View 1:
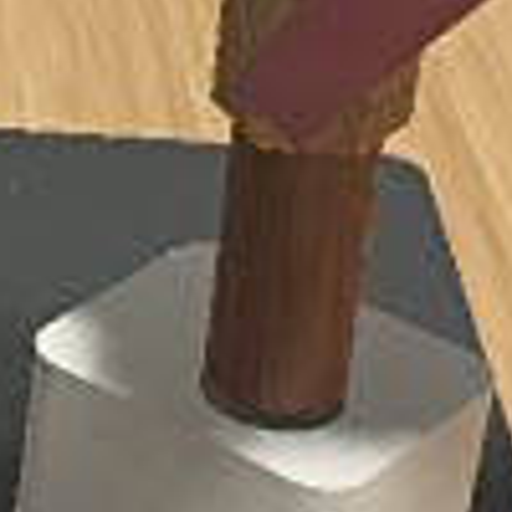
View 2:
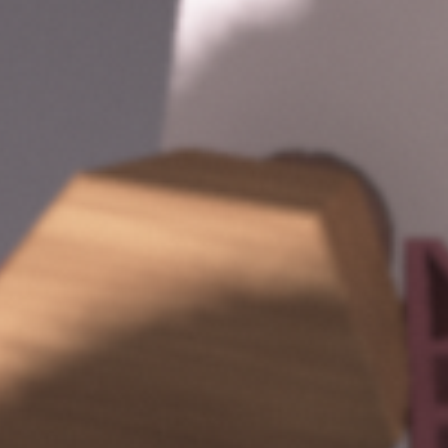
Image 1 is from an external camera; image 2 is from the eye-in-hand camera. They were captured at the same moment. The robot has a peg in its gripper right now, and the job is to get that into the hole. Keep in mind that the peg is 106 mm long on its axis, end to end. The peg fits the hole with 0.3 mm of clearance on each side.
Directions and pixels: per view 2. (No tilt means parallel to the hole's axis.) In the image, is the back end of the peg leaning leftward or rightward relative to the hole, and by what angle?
Leftward, 3°
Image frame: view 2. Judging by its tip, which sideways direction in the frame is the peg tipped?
Right
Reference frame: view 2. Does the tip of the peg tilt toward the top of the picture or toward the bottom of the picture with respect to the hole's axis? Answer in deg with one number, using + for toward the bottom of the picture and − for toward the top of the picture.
+1
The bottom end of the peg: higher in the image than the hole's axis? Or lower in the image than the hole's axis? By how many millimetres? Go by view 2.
0 mm
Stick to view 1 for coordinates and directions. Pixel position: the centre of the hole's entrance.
(272, 392)
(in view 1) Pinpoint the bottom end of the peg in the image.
(274, 381)
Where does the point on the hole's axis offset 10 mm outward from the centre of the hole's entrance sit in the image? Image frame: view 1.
(279, 347)
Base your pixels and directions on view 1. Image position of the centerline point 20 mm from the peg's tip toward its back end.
(286, 291)
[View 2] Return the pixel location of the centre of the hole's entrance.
(301, 241)
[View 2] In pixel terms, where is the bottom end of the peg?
(300, 243)
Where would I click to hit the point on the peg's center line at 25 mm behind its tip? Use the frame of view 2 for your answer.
(282, 264)
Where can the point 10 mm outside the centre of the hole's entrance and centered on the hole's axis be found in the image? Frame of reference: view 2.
(298, 250)
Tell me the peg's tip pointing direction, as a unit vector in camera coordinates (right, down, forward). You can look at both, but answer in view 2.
[0.05, -0.09, 0.99]
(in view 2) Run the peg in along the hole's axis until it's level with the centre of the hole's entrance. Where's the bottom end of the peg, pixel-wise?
(301, 241)
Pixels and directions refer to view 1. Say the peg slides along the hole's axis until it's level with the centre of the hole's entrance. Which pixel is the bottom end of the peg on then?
(272, 392)
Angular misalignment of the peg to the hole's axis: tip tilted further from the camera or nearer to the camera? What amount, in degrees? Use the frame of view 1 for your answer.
2 deg further
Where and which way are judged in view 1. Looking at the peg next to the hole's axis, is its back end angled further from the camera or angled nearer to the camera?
nearer
